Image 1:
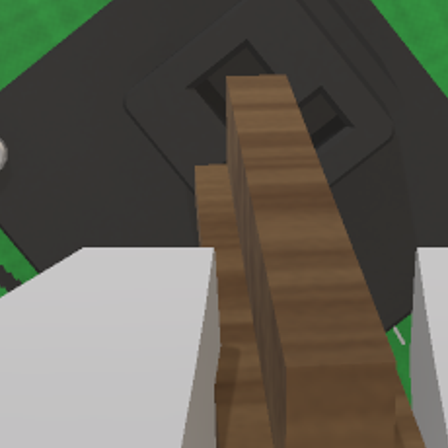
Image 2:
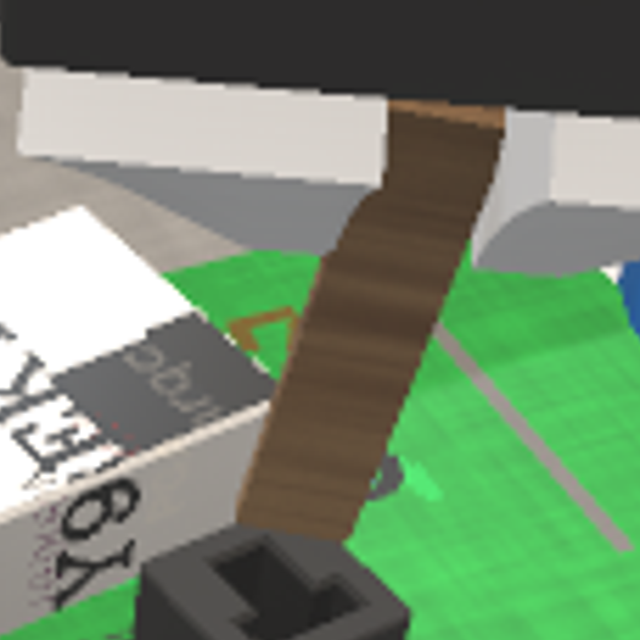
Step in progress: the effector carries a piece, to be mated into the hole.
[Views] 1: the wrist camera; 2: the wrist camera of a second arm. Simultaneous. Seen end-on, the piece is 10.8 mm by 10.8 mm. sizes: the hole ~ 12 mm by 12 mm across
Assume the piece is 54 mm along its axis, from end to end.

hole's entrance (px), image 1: (259, 117)
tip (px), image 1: (256, 135)
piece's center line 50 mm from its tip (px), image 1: (329, 427)
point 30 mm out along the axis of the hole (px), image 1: (242, 174)
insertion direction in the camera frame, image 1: [0.00, -0.13, 0.99]
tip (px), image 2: (294, 490)
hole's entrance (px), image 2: (275, 587)
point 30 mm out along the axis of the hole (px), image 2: (314, 348)
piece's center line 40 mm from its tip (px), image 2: (404, 192)
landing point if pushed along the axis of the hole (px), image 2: (278, 586)
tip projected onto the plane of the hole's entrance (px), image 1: (261, 115)

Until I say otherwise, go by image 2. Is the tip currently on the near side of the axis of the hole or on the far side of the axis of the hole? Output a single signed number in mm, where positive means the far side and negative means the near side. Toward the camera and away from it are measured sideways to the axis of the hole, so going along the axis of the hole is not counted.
0.2

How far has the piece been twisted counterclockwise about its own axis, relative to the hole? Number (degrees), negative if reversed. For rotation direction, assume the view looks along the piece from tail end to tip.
-38

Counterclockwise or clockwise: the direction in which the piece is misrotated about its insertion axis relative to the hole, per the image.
clockwise

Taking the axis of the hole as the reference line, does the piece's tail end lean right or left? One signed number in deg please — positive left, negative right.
-7

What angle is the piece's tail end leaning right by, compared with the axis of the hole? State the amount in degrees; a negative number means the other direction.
7

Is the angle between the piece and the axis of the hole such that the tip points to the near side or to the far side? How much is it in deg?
far side, 8 degrees

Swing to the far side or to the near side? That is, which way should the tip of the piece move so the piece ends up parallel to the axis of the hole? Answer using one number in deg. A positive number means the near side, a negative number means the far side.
8
